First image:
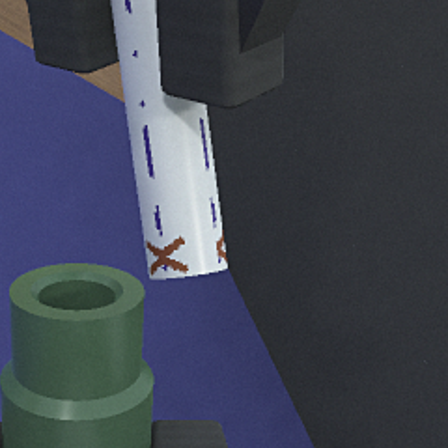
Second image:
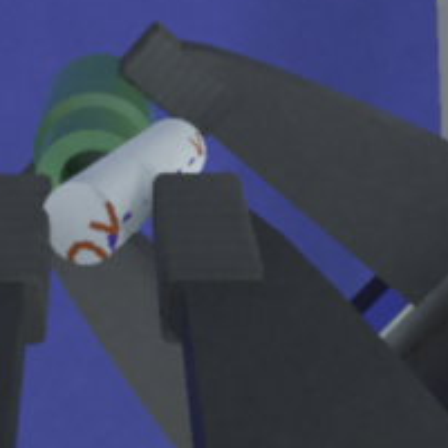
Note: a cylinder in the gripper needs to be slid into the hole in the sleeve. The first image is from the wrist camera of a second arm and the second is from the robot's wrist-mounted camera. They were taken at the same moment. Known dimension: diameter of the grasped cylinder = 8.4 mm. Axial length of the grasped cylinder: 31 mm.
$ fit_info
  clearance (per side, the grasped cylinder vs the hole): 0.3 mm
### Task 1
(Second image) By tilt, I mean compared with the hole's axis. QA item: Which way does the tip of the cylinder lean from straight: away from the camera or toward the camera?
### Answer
The tip leans 7° away from the camera.
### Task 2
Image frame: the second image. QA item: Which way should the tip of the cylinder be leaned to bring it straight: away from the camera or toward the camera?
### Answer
The tip should be leaned 7° toward the camera.
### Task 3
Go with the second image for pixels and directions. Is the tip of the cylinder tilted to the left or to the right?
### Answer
The tip is tilted to the right.
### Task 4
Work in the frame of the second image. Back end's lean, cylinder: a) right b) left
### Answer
b
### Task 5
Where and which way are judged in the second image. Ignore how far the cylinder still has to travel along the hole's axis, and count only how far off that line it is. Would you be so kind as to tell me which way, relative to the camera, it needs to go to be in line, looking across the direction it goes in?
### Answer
Away from the camera
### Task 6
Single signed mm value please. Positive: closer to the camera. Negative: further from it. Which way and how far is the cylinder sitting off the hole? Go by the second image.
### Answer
6
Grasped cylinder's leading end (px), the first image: [188, 272]
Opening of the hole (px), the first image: [76, 289]
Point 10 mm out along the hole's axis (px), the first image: [76, 207]
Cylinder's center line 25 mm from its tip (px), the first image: [156, 39]
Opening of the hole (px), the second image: [91, 183]
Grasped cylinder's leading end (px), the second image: [174, 150]
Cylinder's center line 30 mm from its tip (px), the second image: [83, 221]
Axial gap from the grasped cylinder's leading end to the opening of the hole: 4 mm
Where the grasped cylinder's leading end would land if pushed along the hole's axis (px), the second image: [172, 139]
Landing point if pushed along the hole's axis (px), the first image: [186, 306]
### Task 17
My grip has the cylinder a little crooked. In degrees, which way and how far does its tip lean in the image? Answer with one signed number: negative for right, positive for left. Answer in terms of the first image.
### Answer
-10°
